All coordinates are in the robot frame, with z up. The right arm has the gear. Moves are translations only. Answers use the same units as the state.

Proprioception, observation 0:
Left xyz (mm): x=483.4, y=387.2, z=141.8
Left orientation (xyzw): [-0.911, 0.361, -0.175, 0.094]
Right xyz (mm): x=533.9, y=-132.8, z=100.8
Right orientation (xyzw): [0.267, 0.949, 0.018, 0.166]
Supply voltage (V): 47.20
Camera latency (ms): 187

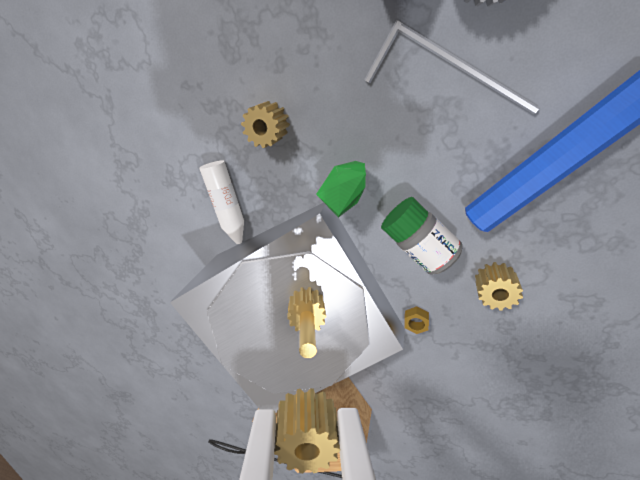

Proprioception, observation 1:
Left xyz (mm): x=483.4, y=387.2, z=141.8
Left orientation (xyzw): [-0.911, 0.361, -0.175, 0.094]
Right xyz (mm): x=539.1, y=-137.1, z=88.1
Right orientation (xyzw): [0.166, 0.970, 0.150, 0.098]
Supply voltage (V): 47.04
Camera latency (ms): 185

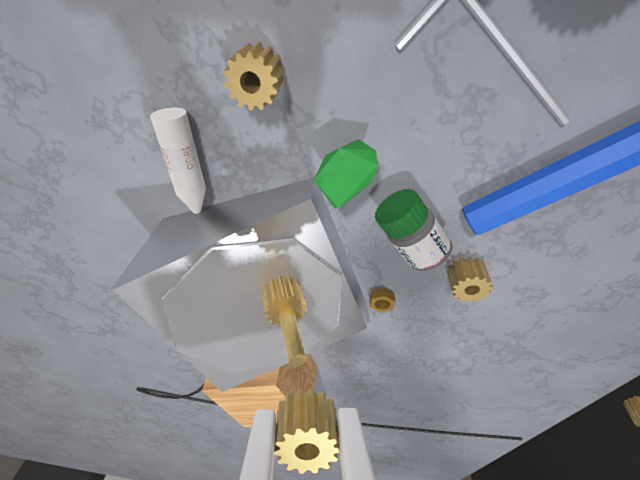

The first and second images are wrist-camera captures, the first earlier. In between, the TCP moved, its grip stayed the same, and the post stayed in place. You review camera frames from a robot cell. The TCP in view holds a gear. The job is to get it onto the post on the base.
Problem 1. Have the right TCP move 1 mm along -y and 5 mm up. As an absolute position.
x=539.1, y=-138.1, z=93.1

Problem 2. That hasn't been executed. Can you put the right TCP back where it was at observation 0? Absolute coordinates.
x=533.9, y=-132.8, z=100.8
